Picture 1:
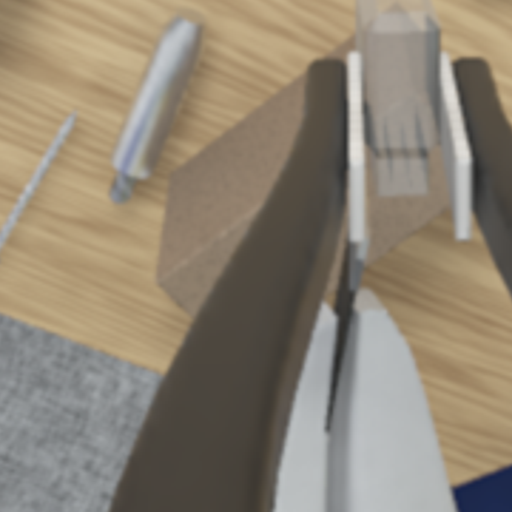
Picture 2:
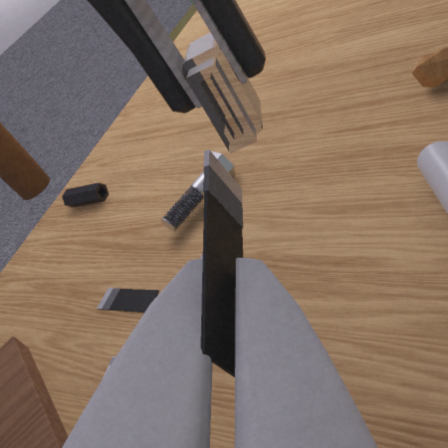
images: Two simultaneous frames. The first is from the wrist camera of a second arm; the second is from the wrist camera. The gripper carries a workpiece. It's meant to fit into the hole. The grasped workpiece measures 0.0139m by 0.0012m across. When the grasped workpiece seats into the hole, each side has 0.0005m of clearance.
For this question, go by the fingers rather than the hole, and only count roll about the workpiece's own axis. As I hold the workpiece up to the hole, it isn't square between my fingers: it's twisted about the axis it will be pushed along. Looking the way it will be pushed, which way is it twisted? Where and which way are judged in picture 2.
Counterclockwise
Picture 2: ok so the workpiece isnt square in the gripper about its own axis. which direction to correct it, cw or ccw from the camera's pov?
cw
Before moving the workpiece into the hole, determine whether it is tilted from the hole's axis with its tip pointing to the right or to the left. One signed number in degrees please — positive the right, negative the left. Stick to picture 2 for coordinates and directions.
-3
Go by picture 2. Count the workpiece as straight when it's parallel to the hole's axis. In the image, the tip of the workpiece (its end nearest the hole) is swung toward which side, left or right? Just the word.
left
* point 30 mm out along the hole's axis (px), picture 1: x=397, y=371
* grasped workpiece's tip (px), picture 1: x=363, y=202
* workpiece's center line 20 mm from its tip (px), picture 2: x=224, y=256
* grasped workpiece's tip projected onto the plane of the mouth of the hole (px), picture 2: x=224, y=150
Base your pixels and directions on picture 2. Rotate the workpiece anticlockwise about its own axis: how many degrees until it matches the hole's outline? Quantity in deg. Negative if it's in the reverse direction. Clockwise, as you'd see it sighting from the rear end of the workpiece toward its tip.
0
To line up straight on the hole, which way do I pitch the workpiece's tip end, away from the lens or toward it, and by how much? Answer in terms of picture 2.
Away from the lens, 20°
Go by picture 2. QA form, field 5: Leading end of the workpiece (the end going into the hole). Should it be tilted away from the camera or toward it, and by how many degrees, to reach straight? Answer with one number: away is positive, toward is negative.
20°
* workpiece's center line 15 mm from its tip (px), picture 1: x=348, y=279
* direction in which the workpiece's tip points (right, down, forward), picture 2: [-0.03, -0.73, 0.68]
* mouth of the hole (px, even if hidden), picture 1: x=396, y=164
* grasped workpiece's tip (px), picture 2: x=223, y=170
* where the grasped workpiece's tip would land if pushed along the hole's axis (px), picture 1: x=363, y=141
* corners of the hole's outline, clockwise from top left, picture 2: x=200, y=82, x=210, y=78, x=243, y=137, x=234, y=141
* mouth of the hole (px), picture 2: x=222, y=110
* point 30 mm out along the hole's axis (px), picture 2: x=217, y=182
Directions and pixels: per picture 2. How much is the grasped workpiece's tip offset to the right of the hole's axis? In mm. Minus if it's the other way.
1.0
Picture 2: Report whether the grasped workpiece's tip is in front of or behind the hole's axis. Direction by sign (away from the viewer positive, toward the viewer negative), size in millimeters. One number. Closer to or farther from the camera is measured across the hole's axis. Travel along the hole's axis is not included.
9.3
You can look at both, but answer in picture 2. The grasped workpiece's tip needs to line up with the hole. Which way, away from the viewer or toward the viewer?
toward
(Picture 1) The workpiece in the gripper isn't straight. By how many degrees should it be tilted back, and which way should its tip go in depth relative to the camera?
18°, tip away from the camera
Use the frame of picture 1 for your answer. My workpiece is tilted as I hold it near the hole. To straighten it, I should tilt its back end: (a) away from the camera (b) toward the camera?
b
